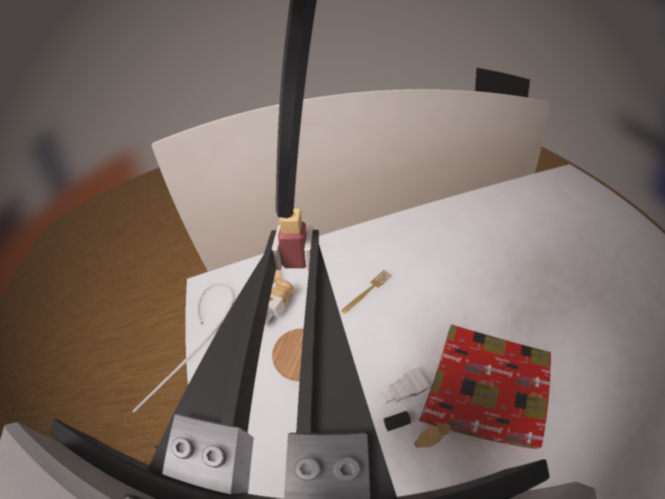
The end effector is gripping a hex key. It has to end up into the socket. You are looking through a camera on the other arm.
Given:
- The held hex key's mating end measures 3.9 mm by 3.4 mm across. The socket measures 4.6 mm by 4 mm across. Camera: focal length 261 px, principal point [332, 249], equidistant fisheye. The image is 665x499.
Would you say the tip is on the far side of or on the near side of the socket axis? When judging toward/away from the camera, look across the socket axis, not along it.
Near side

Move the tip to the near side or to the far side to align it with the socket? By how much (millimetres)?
Far side, 33.1 mm

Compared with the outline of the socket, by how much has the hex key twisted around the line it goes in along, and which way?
Anticlockwise, 23°.

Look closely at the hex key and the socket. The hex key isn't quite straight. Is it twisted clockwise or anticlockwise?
anticlockwise

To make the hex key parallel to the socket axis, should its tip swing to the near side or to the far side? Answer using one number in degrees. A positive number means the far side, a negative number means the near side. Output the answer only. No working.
-6
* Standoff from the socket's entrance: 21.9 mm
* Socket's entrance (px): [290, 214]
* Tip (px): [284, 213]

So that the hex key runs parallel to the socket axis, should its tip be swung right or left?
Right

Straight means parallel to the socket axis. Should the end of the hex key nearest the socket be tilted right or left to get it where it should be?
right
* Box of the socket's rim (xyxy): [284, 210, 295, 217]
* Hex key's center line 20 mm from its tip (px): [289, 121]
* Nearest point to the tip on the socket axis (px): [284, 157]
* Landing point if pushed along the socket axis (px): [294, 283]
